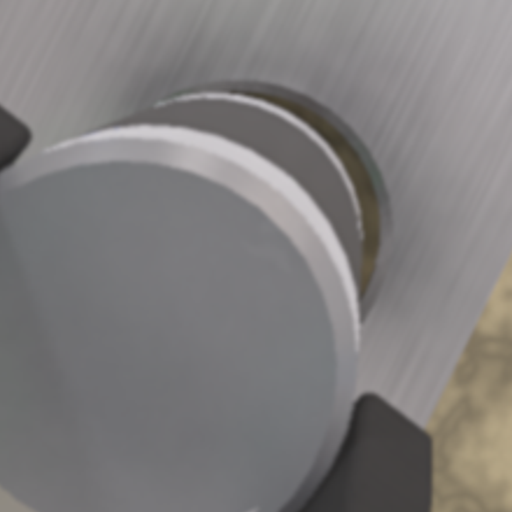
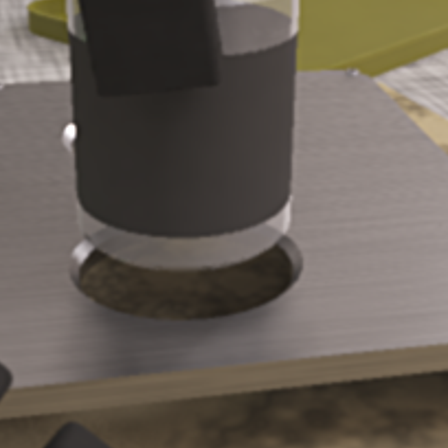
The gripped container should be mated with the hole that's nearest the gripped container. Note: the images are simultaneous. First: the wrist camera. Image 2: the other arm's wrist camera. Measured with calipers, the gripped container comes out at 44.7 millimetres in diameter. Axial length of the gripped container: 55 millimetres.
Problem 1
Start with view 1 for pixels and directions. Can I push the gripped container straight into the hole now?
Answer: No. Move the gripped container 2 mm right and 1 mm down in the image. Then push it straight in.
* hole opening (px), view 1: [238, 233]
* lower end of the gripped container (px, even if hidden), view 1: [216, 237]
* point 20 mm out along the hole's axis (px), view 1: [216, 266]
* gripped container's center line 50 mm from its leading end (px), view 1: [136, 353]
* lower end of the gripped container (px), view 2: [185, 224]
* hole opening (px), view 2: [187, 259]
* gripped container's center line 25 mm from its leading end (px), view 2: [184, 115]
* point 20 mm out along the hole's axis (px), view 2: [186, 173]
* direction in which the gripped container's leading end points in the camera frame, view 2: [-0.04, 0.92, 0.39]
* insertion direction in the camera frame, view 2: [-0.03, 0.92, 0.38]
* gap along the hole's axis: 7 mm
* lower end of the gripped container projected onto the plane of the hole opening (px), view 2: [185, 254]
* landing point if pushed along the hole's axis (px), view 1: [224, 227]
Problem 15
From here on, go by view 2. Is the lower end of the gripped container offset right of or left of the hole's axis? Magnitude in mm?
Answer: 0 mm
